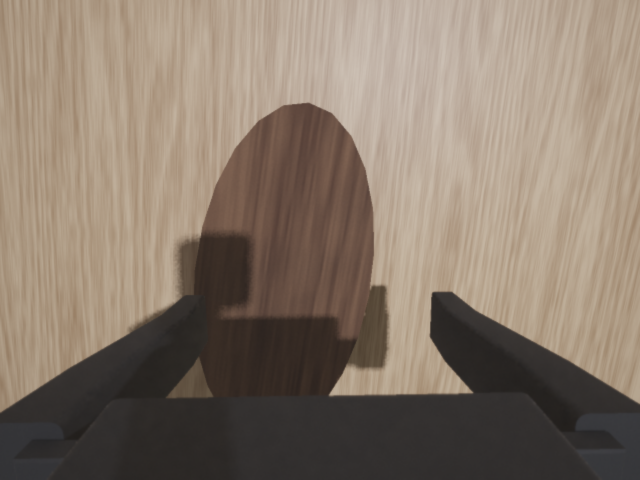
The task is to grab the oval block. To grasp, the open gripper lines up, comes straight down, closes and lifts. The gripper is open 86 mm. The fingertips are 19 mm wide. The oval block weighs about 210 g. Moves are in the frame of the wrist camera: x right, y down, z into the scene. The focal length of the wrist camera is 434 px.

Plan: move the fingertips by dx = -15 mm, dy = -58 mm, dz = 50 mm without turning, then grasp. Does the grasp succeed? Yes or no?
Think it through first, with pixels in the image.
Open fingertips: [203, 185] and [375, 183]
Their height above the table: 15 mm
Way in: clear.
The fingers overlap it by 16 mm from their tips.
Width at the pads: 75 mm
Once gripped, the pads press on it about 15° from head-on.
Weight: about 210 g
Center of mass: [284, 274], 47 mm horizontally from the middle of where it's gripped
The pads can hold that.
Answer: Yes
